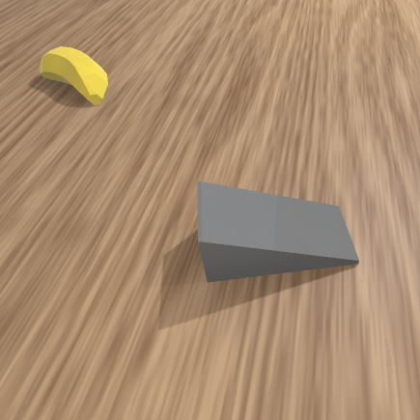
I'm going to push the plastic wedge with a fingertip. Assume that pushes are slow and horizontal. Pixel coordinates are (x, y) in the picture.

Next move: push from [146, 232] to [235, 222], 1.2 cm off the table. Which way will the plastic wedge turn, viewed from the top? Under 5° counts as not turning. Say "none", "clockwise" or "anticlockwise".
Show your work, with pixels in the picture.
In the picture, it goes mostly right.
The center of mass is at [257, 232].
The push's line passes above the center of mass.
Pushing right, above the center of mass, turns it clockwise.
Answer: clockwise
